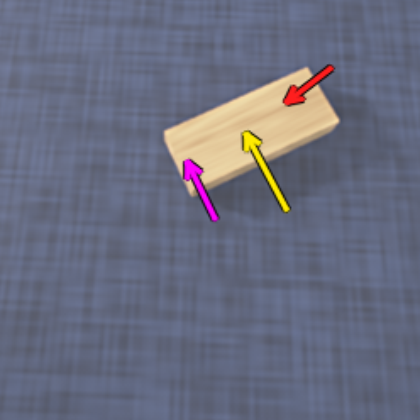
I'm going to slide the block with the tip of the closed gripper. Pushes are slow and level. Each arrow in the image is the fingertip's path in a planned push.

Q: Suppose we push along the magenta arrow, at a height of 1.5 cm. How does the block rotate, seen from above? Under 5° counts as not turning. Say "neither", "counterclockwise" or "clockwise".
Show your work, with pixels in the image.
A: The push goes from [215, 218] to [187, 162].
In the image, it goes mostly up.
The center of mass is at [250, 131].
The push's line passes left of the center of mass.
Pushing up, left of the center of mass, turns it clockwise.
Answer: clockwise
